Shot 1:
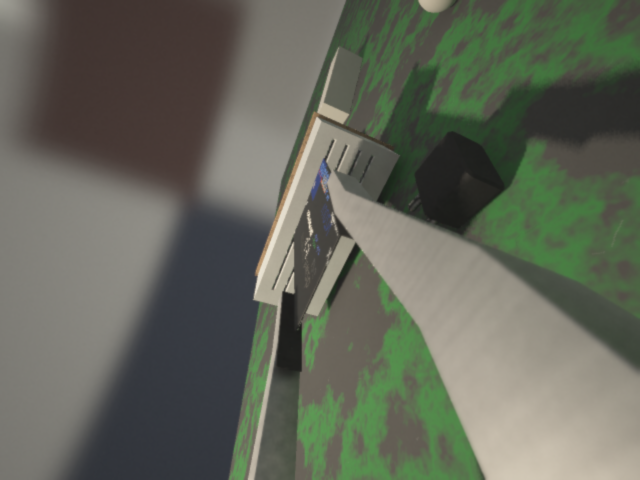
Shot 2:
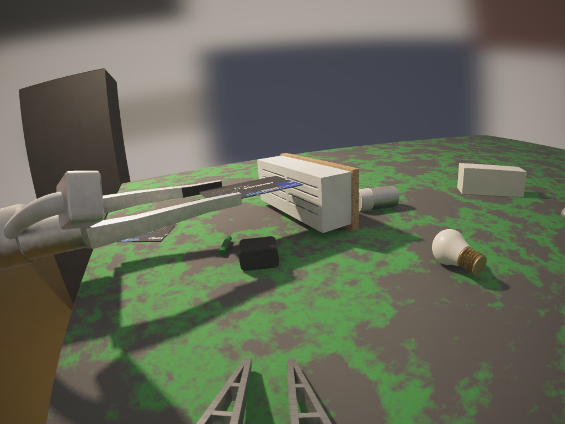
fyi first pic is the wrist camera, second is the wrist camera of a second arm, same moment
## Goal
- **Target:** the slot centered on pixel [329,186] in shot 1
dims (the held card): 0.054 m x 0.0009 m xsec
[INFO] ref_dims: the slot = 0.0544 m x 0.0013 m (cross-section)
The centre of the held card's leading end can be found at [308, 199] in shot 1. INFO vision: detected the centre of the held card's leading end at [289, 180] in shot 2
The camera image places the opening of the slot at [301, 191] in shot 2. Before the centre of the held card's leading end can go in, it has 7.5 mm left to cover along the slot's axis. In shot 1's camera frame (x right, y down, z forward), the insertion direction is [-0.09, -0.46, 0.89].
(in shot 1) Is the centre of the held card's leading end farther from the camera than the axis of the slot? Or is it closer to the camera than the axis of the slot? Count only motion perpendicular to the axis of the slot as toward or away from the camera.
Farther
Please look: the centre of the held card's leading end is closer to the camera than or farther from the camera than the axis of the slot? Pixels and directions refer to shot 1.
Farther
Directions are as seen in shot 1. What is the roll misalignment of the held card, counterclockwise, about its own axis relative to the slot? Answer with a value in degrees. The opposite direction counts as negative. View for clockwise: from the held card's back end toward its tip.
1
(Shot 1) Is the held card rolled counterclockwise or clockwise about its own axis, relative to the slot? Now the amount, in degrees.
1° counterclockwise
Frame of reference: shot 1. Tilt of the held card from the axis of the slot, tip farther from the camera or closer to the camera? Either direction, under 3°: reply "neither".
neither
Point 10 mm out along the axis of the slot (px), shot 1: [331, 191]
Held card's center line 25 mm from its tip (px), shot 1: [310, 214]
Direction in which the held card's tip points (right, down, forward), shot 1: [-0.09, -0.46, 0.88]
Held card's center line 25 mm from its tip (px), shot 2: [266, 184]
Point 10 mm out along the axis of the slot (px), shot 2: [293, 193]
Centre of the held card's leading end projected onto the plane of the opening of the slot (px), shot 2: [295, 178]
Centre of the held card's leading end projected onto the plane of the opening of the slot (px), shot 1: [307, 195]
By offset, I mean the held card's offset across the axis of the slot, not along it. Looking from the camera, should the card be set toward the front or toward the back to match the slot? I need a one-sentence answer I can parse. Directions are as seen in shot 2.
It should be set toward the front.
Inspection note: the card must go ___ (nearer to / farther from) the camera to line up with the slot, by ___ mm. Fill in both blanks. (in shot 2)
Nearer to, 6.9 mm
